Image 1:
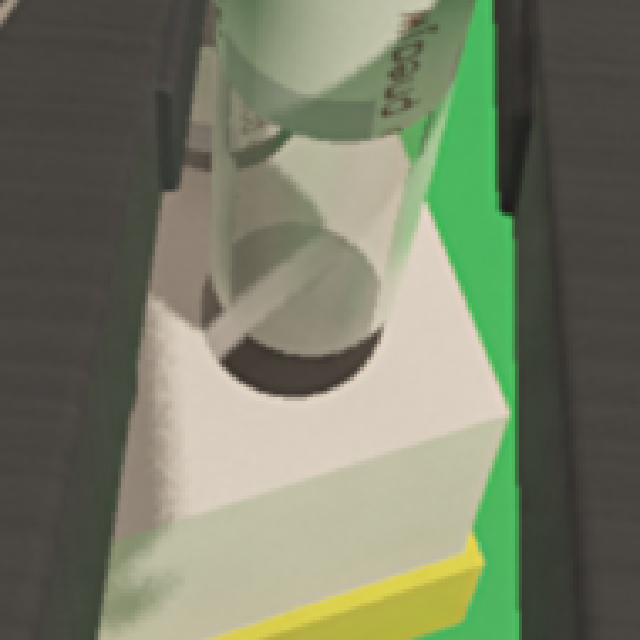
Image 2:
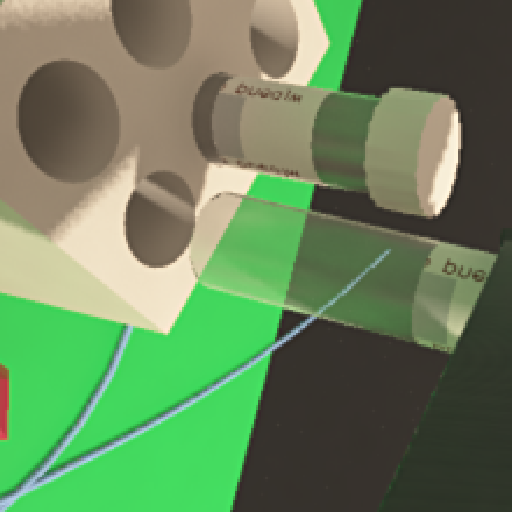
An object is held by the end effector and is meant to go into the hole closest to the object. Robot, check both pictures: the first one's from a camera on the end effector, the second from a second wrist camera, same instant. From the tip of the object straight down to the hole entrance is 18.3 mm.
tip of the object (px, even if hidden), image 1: x=307, y=263
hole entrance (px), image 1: x=293, y=308
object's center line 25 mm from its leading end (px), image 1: x=318, y=183
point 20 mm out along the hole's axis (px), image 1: x=294, y=251
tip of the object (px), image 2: x=219, y=239
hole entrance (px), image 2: x=162, y=220
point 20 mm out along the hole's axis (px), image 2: x=225, y=233
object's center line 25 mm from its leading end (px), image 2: x=302, y=260
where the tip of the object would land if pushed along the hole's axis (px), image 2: x=162, y=227
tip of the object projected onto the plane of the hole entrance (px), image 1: x=305, y=314
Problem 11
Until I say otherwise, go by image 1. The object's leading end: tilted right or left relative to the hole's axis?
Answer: left
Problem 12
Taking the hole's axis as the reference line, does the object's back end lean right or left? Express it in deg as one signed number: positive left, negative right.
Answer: -2
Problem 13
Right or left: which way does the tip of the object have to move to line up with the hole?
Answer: left
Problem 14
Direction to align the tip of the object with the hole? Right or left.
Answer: left
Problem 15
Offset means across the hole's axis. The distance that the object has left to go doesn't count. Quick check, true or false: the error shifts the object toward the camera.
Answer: True
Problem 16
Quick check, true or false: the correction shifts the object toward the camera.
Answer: False
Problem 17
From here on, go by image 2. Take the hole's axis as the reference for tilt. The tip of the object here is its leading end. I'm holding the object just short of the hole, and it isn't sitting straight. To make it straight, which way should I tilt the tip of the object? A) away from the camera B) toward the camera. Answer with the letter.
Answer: A
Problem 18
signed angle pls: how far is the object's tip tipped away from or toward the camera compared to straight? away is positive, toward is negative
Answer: -2°
